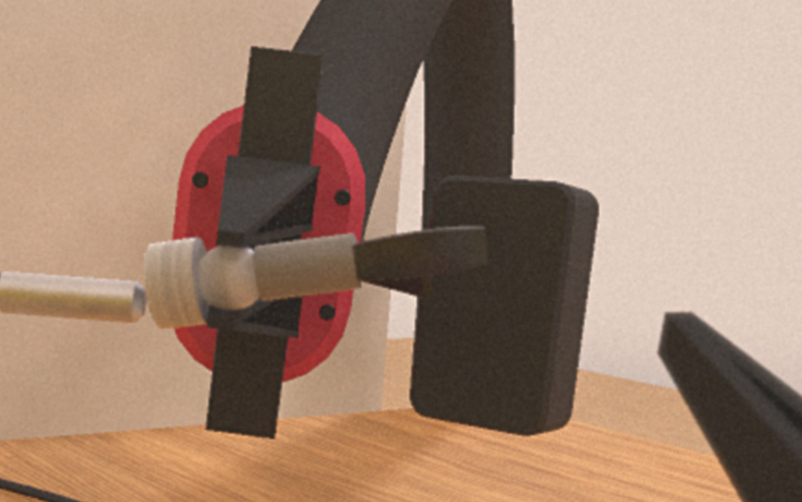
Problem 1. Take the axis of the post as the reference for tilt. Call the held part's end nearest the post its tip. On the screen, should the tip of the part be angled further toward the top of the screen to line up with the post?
Yes
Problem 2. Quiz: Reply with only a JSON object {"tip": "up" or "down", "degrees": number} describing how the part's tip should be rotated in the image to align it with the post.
{"tip": "up", "degrees": 11}
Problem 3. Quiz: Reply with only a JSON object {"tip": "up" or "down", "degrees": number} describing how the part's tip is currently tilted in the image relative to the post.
{"tip": "down", "degrees": 11}
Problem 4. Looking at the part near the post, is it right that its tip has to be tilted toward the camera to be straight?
Yes
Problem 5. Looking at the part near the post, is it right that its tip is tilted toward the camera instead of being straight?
No
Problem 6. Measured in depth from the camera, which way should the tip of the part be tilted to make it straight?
Toward the camera
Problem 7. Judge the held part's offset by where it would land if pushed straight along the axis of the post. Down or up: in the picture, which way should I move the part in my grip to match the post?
down
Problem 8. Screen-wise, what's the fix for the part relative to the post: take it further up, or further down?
Take it further down on the screen.
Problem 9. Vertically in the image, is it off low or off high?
High
